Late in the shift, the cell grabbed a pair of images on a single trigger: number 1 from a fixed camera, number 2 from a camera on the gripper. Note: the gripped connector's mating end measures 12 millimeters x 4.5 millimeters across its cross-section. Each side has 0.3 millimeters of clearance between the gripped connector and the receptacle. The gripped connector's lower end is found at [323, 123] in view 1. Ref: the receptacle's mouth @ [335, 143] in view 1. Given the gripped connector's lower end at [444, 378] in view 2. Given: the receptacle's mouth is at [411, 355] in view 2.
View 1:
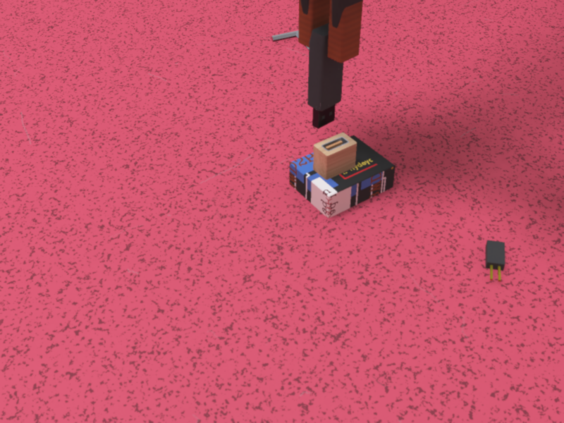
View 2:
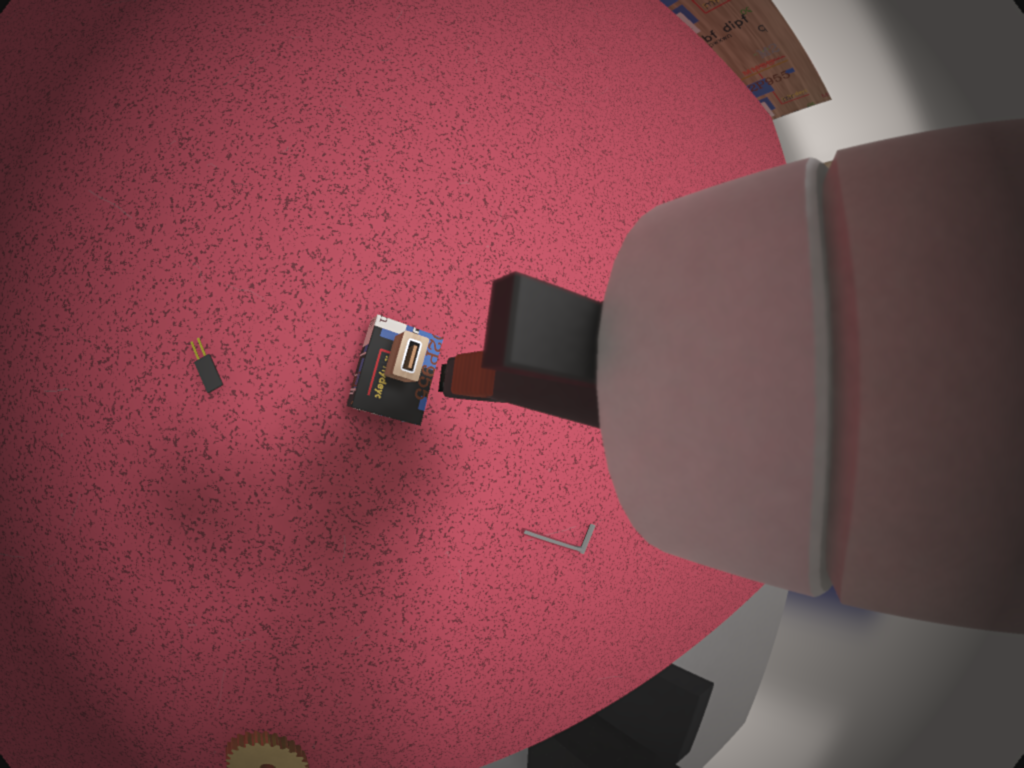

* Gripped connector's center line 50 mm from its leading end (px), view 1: [327, 32]
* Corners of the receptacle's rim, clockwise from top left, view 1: [322, 145], [342, 137], [348, 142], [328, 150]
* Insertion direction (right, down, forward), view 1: [0.02, 0.76, 0.65]
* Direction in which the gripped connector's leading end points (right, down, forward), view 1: [0.00, 0.77, 0.64]
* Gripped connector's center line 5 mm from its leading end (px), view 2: [449, 378]
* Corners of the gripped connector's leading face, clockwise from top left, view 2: [441, 363], [450, 365], [447, 393], [437, 391]
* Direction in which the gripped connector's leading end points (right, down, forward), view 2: [-0.54, 0.00, 0.84]
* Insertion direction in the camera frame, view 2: [-0.54, 0.02, 0.84]
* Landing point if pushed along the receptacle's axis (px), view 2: [443, 378]
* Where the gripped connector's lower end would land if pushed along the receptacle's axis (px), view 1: [323, 125]
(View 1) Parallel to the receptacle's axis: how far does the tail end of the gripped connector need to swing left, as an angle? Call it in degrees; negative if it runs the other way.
1
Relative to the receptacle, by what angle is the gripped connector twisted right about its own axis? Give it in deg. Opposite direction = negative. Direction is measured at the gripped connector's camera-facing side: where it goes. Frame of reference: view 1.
8
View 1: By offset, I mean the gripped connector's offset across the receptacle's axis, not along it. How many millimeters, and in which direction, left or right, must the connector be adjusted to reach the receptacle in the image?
6.3 mm, right
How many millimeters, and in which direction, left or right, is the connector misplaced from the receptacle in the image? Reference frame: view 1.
6.3 mm, left
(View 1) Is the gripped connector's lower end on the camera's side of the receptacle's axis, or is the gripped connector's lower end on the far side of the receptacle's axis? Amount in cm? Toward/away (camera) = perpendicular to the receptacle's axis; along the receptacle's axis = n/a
Far side, 1.60 cm
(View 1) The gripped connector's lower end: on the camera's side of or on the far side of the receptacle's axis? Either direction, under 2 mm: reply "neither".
Far side
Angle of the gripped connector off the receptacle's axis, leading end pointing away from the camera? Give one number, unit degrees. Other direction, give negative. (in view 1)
-1
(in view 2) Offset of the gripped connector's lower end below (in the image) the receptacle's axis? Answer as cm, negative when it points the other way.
1.18
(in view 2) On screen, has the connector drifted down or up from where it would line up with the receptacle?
Down
